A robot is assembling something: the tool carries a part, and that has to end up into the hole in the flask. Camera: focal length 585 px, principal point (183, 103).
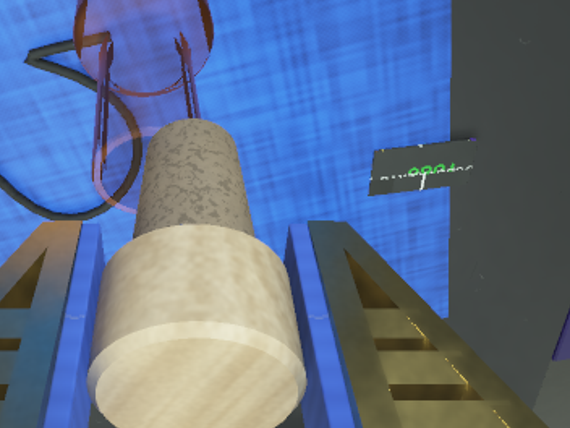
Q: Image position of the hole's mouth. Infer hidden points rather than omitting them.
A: (150, 175)
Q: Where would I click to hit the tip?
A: (192, 154)
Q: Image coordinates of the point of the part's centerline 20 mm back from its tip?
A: (194, 260)
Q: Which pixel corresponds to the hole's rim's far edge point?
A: (155, 210)
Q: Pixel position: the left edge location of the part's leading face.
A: (147, 156)
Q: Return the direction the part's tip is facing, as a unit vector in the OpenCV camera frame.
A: [0.00, -0.57, 0.82]
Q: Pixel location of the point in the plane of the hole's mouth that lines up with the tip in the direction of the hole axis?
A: (189, 134)
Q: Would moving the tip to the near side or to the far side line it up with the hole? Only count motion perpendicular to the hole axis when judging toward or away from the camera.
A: Far side
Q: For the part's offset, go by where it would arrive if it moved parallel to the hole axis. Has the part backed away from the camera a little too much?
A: No
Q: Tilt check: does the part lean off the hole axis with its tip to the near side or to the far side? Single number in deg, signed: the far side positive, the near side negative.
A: 1
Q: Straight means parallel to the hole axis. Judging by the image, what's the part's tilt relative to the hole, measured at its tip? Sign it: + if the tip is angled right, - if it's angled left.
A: 4°
